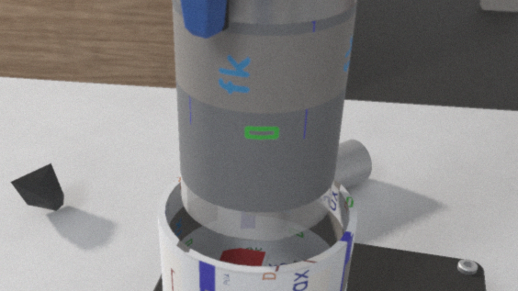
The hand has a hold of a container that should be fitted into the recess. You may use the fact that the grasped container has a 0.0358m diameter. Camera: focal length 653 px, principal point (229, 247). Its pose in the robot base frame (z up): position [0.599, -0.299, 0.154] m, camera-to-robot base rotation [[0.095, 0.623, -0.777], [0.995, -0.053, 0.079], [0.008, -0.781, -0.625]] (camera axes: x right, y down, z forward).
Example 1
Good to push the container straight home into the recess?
Yes. It's lined up and straight, so push it straight in.
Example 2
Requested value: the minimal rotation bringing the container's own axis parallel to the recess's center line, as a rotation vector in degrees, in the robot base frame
[0, 0, 0]
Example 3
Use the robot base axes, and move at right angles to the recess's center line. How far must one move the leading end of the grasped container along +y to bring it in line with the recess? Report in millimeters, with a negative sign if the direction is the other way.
0.3
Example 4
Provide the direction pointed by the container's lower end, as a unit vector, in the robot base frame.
[0.00, 0.00, -1.00]
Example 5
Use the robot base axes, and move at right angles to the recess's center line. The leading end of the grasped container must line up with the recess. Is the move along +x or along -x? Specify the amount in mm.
0.3 mm +x
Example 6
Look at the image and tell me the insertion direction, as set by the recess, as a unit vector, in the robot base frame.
[0.00, 0.00, -1.00]
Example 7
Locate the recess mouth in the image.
(257, 207)
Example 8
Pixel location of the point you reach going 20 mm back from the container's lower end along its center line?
(259, 126)
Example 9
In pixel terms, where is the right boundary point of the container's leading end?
(322, 203)
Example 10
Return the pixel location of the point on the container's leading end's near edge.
(254, 240)
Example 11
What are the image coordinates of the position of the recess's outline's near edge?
(254, 266)
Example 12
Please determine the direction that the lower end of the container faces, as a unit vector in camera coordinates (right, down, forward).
[-0.01, 0.78, 0.62]
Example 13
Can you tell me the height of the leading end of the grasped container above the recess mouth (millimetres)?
1.8
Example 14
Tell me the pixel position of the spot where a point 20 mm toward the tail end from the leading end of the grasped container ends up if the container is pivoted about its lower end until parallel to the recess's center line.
(259, 126)
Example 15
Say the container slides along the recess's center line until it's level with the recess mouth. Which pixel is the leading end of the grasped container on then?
(255, 206)
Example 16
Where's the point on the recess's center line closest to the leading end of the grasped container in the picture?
(257, 201)
